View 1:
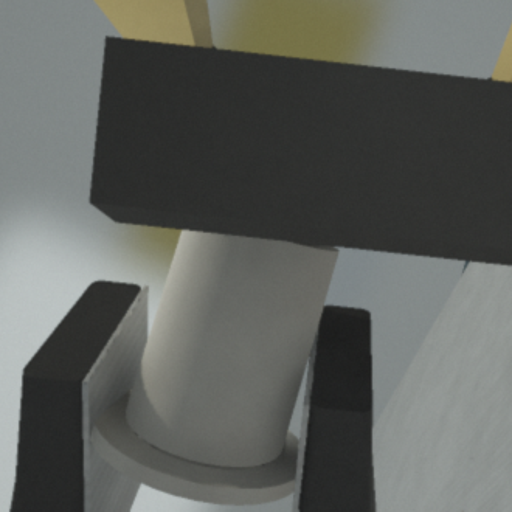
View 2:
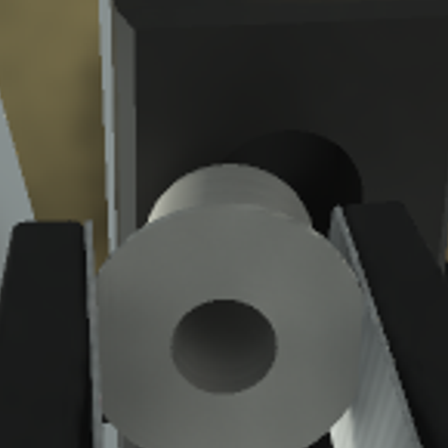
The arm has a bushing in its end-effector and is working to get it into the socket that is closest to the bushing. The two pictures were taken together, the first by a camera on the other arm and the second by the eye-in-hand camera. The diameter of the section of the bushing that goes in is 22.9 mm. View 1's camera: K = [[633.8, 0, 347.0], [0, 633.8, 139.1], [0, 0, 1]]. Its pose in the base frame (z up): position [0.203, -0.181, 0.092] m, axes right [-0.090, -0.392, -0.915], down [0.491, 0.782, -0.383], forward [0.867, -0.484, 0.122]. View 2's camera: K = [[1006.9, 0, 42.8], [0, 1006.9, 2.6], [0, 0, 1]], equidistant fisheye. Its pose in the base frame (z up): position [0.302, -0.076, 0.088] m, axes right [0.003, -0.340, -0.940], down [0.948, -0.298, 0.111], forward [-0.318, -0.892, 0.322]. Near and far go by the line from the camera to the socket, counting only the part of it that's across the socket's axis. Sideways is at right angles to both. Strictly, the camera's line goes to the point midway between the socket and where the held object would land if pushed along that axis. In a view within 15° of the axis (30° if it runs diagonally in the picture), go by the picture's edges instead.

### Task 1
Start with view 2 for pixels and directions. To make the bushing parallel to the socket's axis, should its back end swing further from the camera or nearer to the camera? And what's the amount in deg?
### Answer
11° further

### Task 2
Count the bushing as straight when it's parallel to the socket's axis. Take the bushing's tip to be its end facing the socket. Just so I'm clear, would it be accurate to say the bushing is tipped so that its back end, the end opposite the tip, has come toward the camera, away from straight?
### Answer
Yes

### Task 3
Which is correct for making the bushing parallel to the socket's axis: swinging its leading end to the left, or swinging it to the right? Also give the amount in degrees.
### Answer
6° left

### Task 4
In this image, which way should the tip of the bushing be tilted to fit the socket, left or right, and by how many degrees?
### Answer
Left, 6 degrees
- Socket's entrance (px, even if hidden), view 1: (324, 207)
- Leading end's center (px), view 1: (265, 229)
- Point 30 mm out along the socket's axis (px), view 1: (301, 412)
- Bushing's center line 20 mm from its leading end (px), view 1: (225, 363)
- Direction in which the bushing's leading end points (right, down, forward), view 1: [0.28, -0.96, 0.10]
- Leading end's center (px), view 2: (228, 245)
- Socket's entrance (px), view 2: (283, 208)
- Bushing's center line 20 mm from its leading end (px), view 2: (226, 303)
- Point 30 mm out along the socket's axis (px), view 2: (337, 319)
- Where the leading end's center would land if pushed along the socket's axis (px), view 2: (223, 230)
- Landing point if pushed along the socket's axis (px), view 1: (268, 198)
